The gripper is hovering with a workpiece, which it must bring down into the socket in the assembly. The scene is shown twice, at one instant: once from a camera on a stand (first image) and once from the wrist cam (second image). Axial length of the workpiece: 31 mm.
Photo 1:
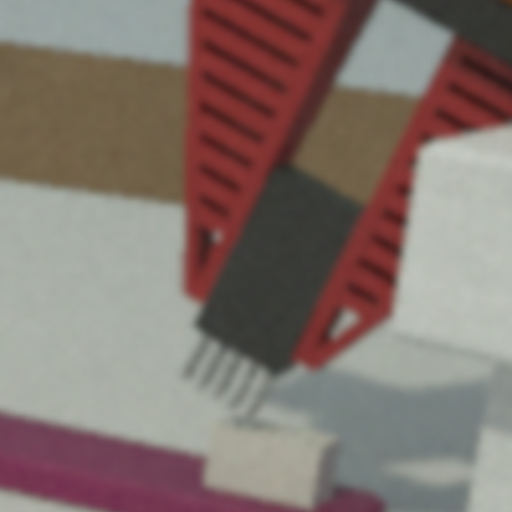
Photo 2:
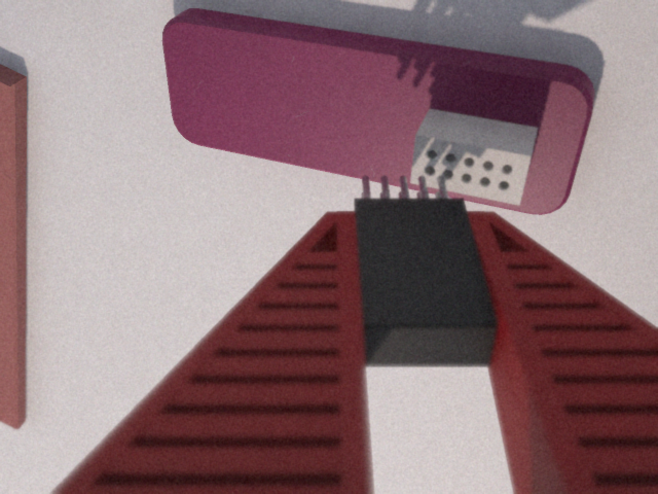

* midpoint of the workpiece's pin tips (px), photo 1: [217, 397]
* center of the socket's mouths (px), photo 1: [277, 431]
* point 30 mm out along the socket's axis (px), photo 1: [311, 204]
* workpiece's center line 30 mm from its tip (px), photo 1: [322, 195]
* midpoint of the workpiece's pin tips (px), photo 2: [402, 186]
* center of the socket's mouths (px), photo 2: [467, 170]
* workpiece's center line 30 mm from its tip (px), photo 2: [426, 341]
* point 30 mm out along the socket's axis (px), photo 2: [413, 313]
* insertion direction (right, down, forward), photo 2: [0.33, -0.58, 0.75]
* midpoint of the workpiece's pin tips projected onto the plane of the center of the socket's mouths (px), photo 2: [408, 174]
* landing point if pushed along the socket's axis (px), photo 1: [214, 422]
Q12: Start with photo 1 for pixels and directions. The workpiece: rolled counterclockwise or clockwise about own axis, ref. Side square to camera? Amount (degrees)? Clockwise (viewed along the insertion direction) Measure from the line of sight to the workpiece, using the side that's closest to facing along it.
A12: Unclear from this view: probably between 37° clockwise and 8° clockwise. I'd look again from closer, or from another side.
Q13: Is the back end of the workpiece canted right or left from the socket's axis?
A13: right
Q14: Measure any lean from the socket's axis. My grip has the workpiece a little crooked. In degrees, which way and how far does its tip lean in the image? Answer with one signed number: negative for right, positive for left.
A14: 19°
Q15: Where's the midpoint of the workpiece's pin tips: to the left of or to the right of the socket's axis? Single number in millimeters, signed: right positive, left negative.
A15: -8.4
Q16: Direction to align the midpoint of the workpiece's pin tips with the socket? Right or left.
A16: right
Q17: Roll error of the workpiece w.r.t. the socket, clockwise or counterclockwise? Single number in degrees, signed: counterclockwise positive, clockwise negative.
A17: 1
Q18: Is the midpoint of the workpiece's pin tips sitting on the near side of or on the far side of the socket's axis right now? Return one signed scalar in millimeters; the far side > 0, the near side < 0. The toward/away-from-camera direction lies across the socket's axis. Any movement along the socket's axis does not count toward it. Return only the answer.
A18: 0.5
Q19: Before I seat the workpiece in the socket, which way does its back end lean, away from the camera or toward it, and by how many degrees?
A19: Toward the camera, by 6 degrees.
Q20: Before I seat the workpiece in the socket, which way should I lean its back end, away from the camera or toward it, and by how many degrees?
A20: Away from the camera, by 6 degrees.
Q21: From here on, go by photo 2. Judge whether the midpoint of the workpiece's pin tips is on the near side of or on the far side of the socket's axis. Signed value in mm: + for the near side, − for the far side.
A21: -4.3
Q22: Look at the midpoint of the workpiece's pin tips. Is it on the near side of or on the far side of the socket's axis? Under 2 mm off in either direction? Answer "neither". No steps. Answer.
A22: far side
